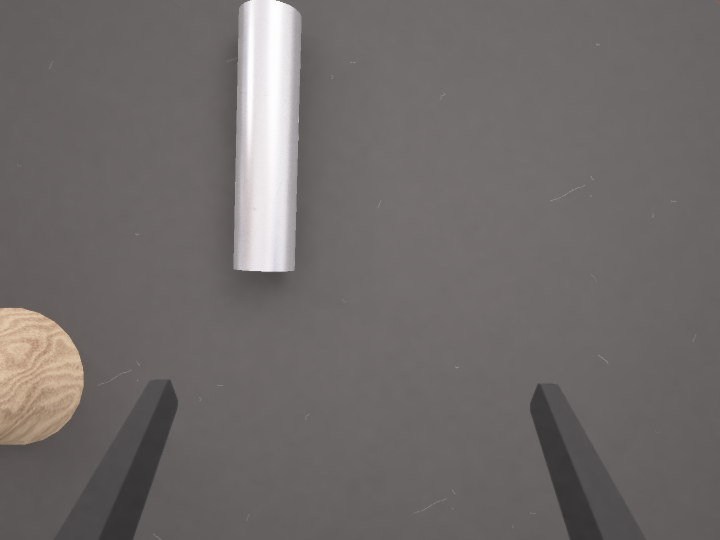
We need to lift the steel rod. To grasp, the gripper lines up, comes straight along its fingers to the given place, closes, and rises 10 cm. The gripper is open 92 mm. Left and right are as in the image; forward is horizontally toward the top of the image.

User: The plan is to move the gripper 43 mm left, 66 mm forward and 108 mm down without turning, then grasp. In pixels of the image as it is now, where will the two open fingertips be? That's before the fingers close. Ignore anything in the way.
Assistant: (168, 185) and (360, 187)

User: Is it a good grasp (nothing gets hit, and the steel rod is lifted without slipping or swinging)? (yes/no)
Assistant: yes

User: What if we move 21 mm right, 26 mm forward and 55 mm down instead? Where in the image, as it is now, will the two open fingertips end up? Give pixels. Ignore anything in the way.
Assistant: (286, 274) and (534, 277)

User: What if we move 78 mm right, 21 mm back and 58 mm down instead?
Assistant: (439, 398) and (678, 400)

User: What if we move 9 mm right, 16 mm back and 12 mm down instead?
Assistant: (224, 431) and (548, 434)

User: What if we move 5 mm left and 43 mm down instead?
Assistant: (208, 351) and (472, 354)

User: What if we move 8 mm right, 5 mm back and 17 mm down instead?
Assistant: (224, 388) and (539, 392)

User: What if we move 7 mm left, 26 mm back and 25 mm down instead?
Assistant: (183, 447) and (478, 449)

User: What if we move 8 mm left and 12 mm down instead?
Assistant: (162, 377) and (489, 380)
